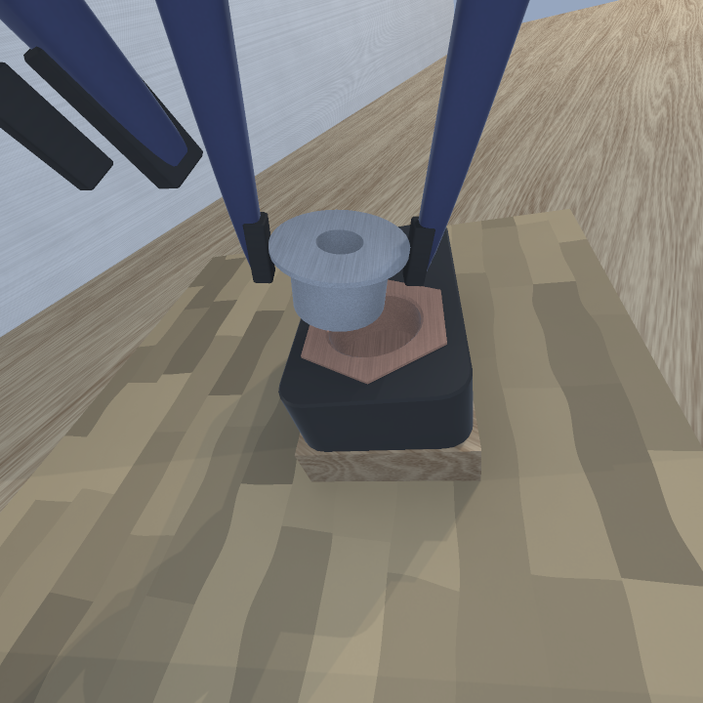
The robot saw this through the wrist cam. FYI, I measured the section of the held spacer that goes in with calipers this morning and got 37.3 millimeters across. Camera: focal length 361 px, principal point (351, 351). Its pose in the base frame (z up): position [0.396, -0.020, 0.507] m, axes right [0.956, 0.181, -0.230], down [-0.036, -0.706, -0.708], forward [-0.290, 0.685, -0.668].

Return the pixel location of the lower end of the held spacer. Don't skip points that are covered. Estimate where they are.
(339, 300)
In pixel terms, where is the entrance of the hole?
(373, 321)
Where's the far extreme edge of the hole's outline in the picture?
(364, 296)
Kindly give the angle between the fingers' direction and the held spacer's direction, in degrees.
0.0°
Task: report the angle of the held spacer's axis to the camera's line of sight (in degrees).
51.7°
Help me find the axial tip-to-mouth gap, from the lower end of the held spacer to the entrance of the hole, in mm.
12.7 mm
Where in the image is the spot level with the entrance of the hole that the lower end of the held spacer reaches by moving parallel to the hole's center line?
(346, 324)
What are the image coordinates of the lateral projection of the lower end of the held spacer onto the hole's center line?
(367, 297)
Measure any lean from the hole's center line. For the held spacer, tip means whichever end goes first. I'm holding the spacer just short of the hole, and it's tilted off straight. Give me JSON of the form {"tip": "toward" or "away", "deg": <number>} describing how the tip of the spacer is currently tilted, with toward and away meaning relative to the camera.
{"tip": "away", "deg": 5.4}
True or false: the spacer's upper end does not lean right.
false
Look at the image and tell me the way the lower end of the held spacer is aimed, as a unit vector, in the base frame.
[-0.27, 0.00, -0.96]
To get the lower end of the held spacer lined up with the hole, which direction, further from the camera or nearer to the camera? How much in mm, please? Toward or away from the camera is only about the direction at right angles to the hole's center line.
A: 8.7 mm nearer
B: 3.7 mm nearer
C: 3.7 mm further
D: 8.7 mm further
B
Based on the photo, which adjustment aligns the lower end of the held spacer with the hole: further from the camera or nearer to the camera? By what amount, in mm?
Nearer, 3.7 mm
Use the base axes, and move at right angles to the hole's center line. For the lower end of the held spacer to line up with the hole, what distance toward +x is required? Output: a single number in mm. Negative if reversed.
+11.8
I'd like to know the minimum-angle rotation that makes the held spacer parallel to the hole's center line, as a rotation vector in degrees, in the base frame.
[0, -16, 0]
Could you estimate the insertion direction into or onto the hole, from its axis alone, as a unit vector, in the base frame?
[0.00, 0.00, -1.00]
